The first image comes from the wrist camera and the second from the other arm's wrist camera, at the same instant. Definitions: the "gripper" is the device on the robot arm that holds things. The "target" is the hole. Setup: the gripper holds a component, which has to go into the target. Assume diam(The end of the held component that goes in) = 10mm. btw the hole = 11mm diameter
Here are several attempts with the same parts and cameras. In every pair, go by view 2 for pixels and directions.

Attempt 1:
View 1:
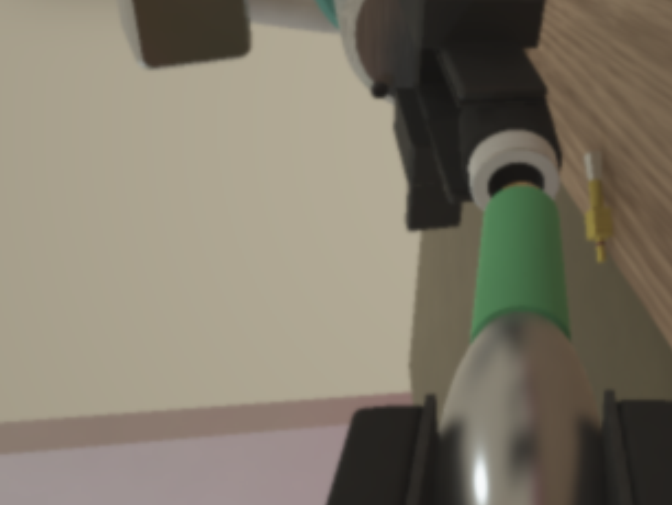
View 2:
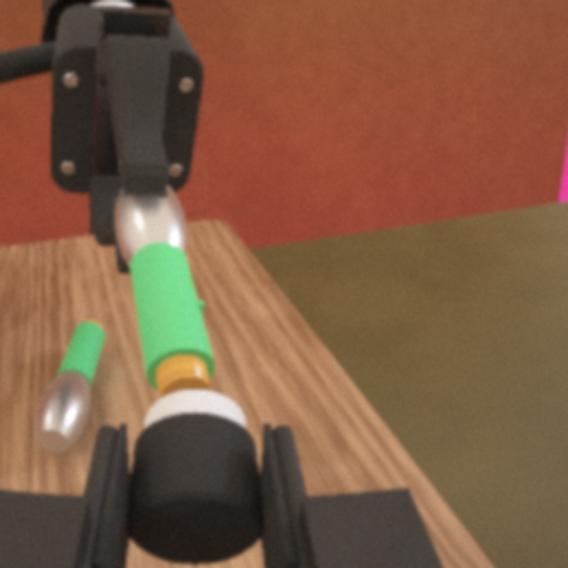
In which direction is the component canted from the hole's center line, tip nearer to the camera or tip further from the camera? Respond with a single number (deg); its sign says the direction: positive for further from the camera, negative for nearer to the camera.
8
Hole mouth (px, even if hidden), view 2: (195, 424)
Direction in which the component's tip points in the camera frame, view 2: [0.18, 0.56, -0.81]

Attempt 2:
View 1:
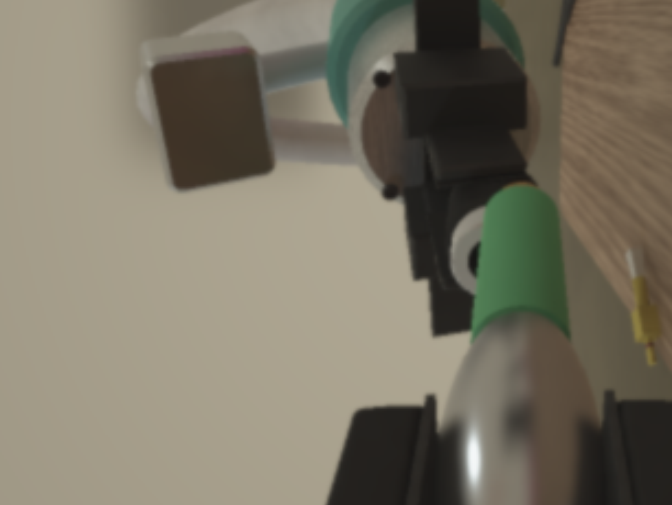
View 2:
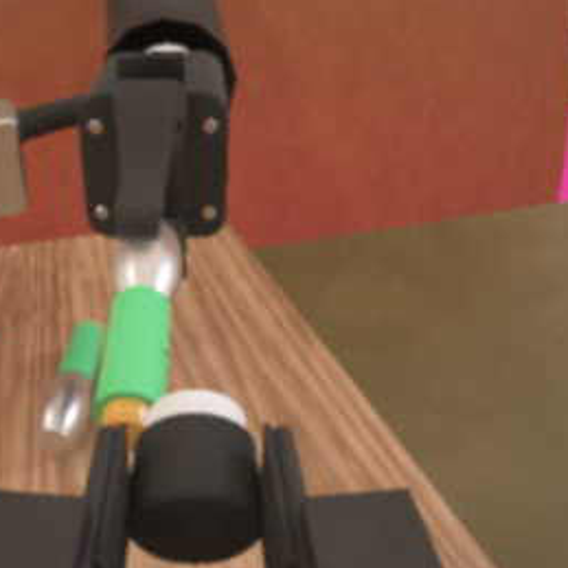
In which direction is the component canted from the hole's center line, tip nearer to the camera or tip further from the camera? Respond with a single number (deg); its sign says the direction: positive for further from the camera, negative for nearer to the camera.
3
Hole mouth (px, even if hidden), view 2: (195, 424)
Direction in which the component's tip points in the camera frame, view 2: [0.00, 0.49, -0.87]

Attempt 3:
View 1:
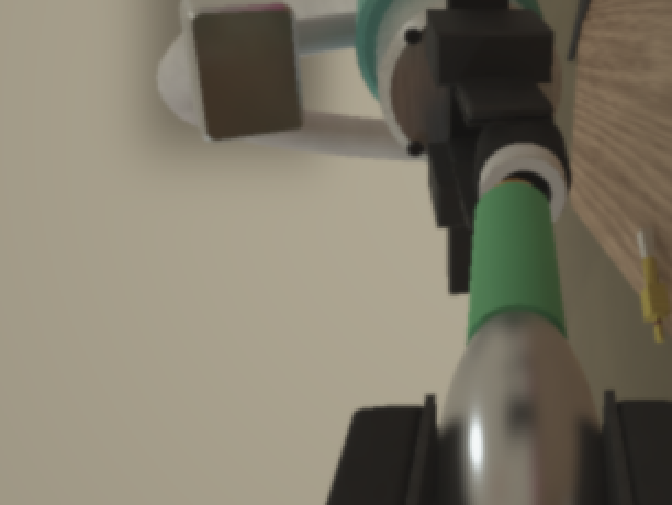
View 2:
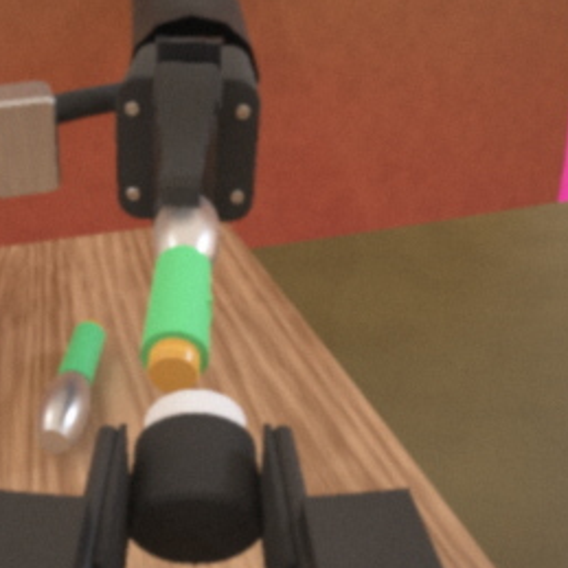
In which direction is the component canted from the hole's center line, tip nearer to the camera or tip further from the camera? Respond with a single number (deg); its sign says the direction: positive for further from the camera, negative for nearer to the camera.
0
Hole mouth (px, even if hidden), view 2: (195, 424)
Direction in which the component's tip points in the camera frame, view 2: [-0.03, 0.45, -0.89]

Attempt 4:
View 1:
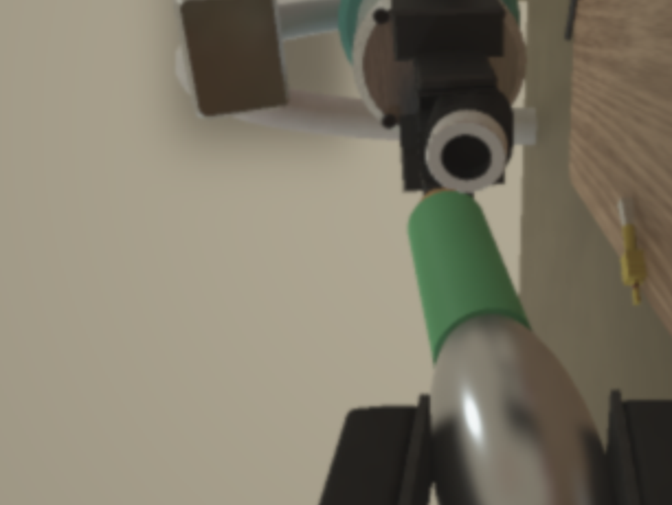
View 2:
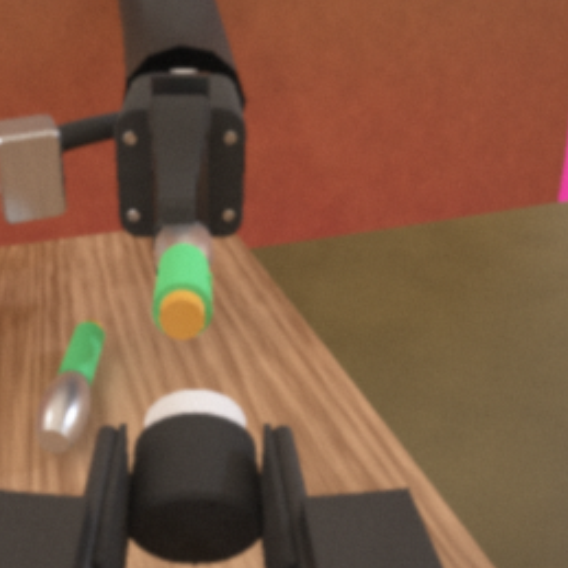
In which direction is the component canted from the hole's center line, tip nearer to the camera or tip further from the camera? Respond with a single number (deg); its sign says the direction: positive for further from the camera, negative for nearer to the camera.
-14
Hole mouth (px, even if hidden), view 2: (195, 424)
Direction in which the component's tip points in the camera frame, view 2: [0.01, 0.21, -0.98]

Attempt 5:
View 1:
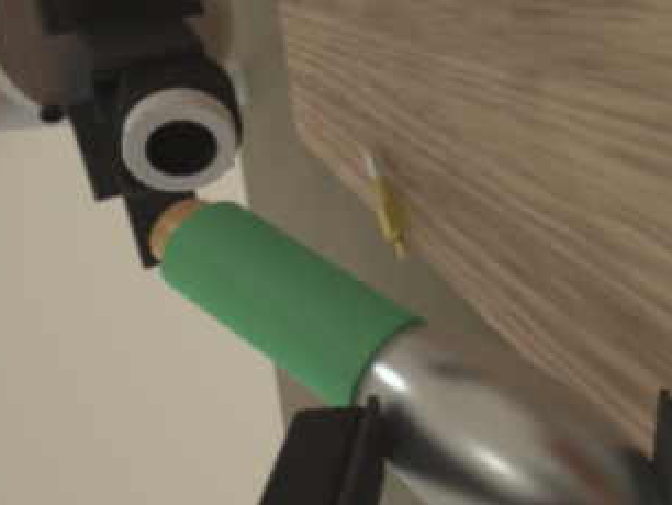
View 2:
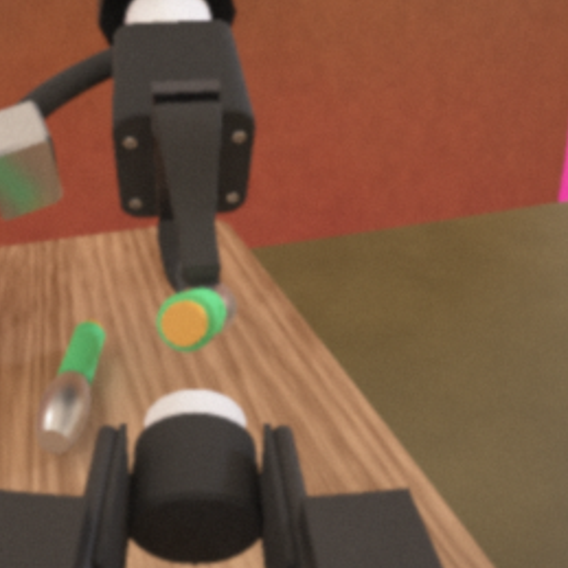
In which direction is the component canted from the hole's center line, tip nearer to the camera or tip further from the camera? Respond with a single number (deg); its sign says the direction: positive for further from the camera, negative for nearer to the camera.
-32
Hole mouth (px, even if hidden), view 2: (195, 424)
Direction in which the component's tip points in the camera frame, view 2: [-0.12, -0.09, -0.99]

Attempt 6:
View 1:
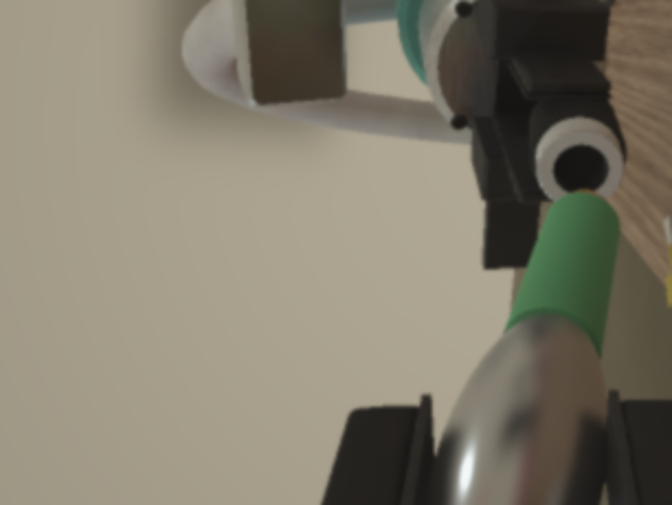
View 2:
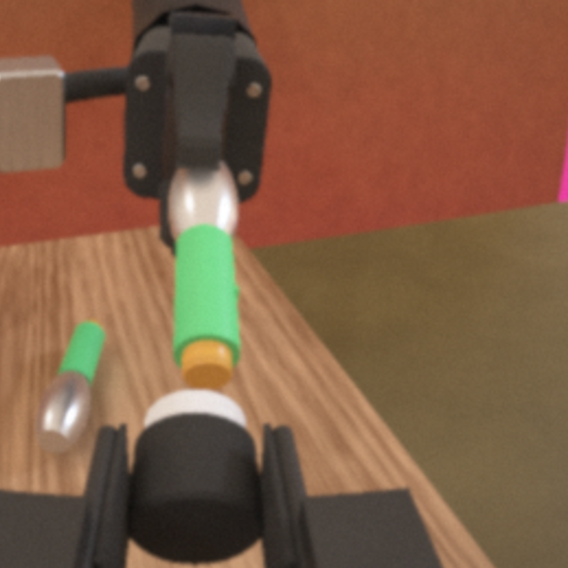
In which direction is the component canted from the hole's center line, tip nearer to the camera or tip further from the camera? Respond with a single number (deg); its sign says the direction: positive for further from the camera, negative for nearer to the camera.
12
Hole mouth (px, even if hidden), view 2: (195, 424)
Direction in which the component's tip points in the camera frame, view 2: [0.00, 0.62, -0.78]
